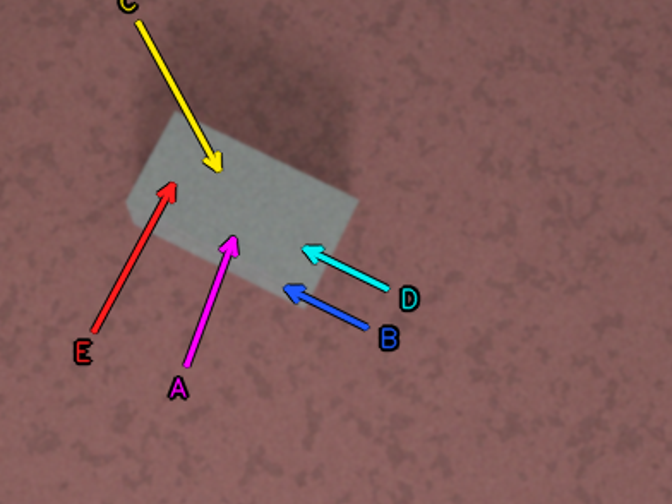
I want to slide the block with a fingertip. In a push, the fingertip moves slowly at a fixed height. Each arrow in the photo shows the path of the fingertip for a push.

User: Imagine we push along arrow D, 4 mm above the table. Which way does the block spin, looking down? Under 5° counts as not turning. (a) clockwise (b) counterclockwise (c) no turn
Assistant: c
